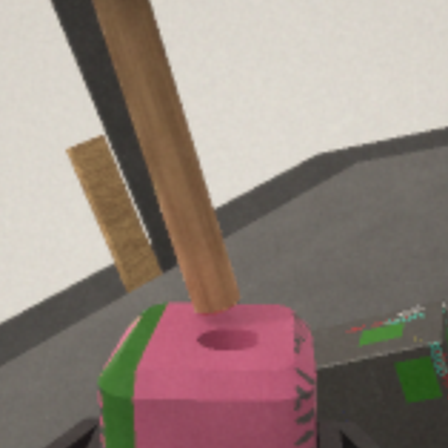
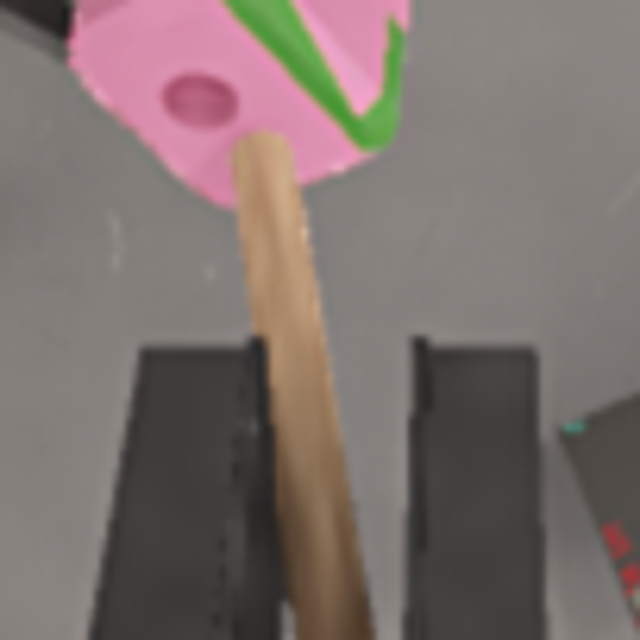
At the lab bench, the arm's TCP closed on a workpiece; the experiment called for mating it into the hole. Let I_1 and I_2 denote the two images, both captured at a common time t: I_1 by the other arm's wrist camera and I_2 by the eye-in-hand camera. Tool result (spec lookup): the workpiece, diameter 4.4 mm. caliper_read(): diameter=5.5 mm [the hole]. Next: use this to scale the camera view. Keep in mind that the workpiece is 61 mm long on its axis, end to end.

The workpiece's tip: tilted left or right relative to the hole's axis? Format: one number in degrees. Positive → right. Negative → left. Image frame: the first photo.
16
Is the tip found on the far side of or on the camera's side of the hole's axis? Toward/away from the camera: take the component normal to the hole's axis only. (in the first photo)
far side
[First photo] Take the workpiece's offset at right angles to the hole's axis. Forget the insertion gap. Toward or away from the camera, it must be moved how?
Toward the camera
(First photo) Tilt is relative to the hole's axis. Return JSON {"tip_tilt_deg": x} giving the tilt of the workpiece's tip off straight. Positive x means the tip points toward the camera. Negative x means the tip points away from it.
{"tip_tilt_deg": -2}
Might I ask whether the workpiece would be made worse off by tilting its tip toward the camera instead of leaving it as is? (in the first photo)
No
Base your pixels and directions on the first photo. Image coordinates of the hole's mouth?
(229, 339)
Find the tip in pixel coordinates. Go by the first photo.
(218, 306)
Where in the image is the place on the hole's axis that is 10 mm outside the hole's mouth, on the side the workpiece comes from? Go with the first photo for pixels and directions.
(228, 222)
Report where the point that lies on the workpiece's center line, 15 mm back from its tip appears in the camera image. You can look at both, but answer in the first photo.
(167, 145)
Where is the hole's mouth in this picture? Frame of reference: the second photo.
(200, 102)
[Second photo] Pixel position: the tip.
(261, 154)
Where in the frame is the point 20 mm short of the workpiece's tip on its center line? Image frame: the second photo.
(289, 338)
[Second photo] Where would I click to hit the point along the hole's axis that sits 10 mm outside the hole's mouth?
(182, 210)
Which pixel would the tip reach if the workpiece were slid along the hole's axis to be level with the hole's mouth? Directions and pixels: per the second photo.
(262, 142)
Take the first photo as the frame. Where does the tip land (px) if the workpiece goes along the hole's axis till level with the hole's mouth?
(218, 318)
